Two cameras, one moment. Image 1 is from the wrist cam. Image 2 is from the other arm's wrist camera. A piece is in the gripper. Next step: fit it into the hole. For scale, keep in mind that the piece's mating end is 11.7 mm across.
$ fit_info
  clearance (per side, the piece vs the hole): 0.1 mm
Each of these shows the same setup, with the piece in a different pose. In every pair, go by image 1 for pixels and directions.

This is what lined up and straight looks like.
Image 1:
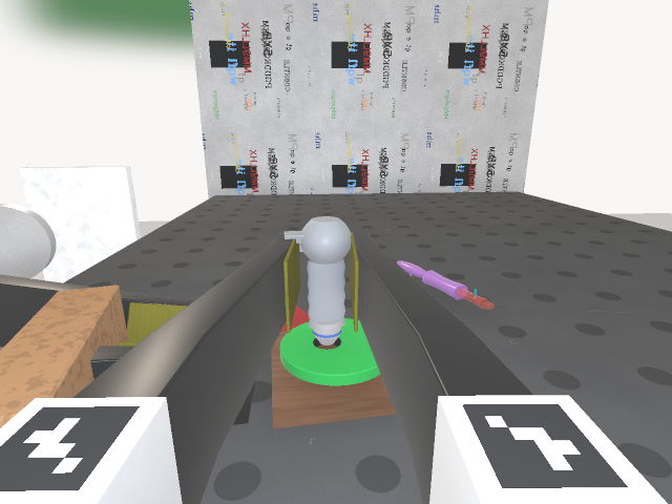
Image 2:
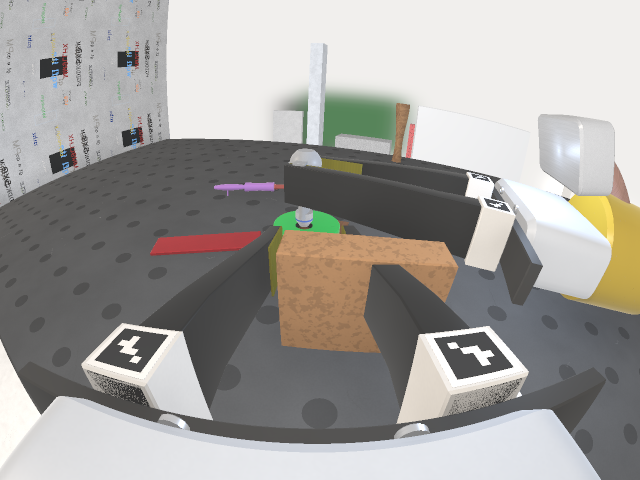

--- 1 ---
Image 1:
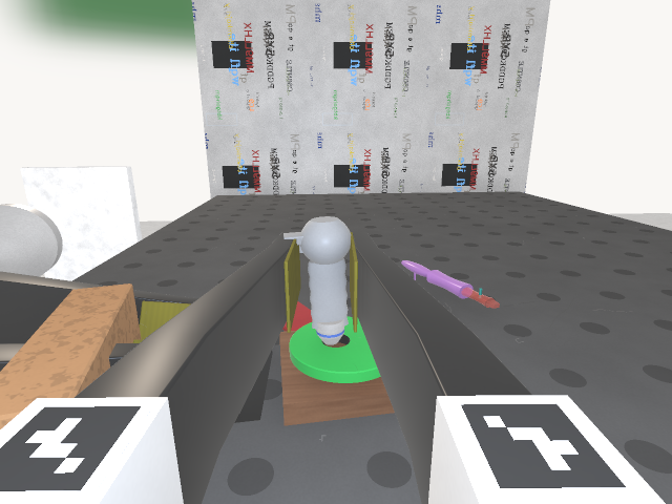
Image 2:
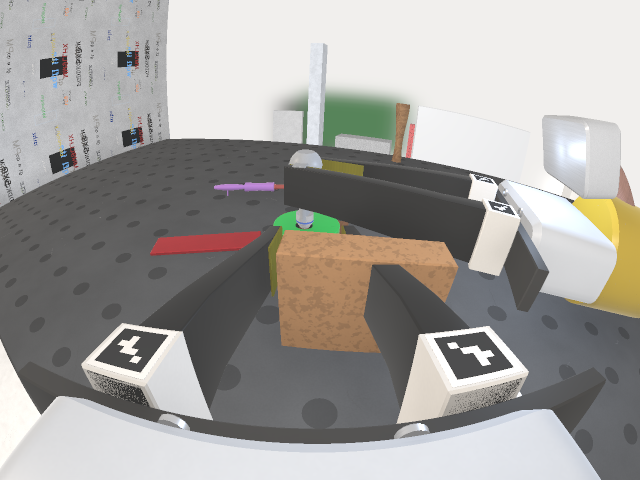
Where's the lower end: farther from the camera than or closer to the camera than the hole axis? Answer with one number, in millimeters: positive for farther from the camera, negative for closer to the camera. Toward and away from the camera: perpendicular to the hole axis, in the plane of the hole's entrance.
-1.3
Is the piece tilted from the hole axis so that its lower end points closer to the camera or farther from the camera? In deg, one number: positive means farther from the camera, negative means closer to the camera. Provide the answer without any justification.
1
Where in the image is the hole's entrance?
(335, 340)
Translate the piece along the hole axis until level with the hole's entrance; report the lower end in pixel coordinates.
(331, 341)
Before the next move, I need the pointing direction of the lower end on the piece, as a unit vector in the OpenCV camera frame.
[0.04, 0.96, 0.29]

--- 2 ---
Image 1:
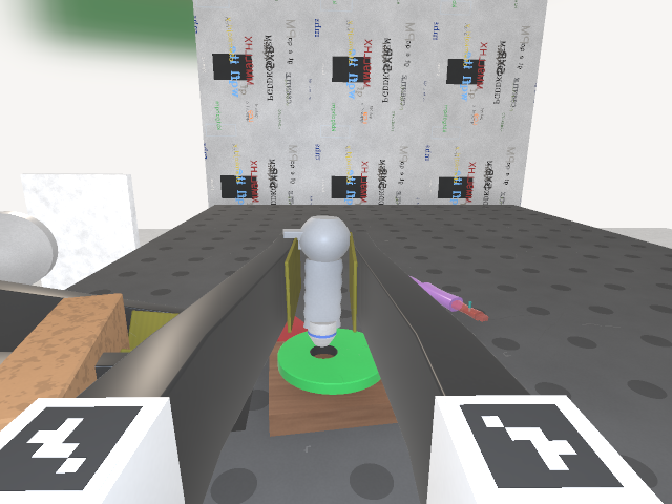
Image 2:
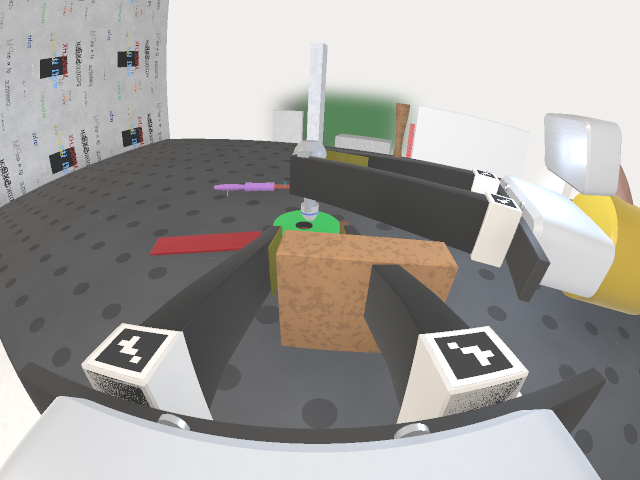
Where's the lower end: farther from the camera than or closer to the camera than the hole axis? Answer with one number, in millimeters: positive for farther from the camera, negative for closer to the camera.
-4.4
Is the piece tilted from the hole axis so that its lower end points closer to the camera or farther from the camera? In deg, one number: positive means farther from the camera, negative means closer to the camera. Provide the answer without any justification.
-2
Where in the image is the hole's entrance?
(323, 351)
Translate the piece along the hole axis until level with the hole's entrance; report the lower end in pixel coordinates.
(321, 356)
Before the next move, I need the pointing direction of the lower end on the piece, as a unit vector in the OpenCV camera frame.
[-0.03, 0.98, 0.21]

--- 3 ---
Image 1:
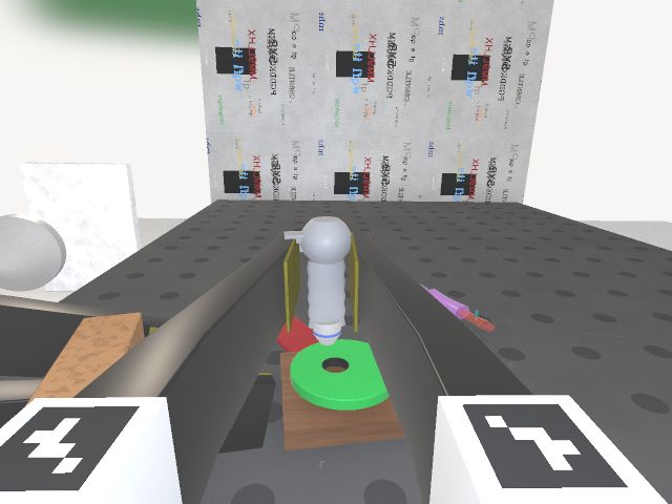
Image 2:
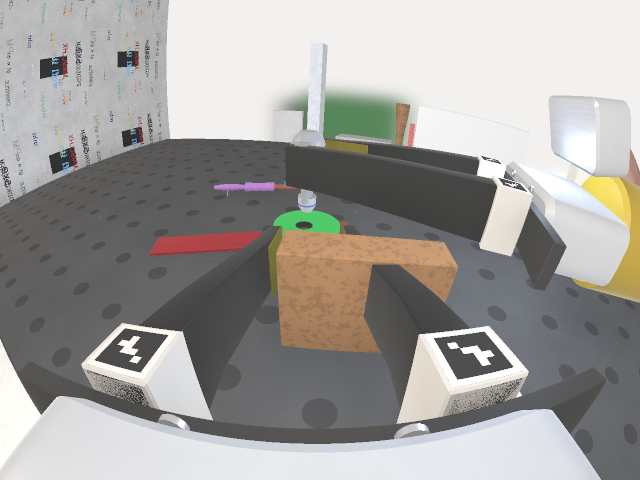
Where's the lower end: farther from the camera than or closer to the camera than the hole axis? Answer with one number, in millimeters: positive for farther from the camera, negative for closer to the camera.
-3.4
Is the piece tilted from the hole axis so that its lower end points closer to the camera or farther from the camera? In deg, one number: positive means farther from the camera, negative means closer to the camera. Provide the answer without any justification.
0
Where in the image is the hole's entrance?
(335, 364)
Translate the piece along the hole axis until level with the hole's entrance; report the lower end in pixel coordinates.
(326, 369)
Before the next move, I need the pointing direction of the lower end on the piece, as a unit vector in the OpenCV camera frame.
[0.00, 0.96, 0.28]

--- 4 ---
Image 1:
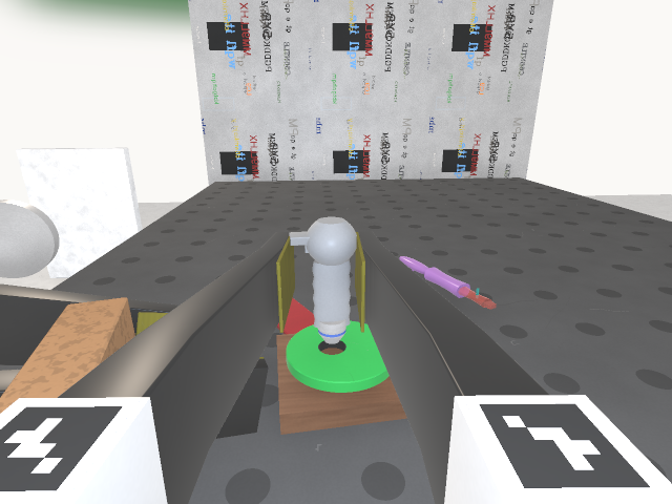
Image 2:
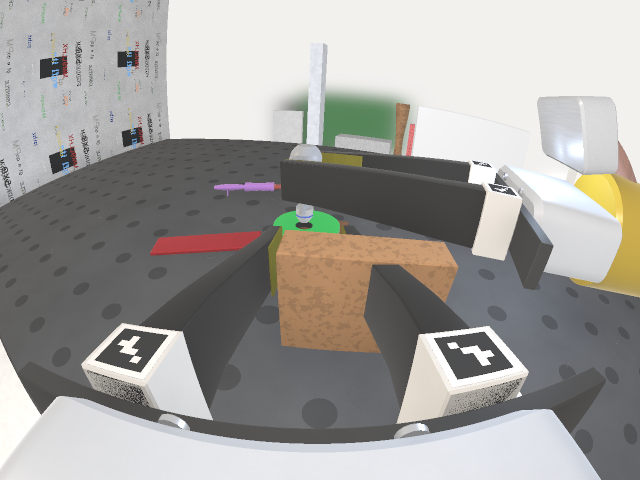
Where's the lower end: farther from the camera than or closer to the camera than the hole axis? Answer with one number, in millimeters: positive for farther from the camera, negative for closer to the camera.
-0.1
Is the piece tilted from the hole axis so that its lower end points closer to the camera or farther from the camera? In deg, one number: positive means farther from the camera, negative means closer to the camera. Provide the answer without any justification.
0
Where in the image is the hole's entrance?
(332, 346)
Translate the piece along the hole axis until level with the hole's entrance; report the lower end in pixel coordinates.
(332, 346)
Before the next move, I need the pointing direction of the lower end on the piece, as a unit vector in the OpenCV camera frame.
[0.00, 0.94, 0.33]
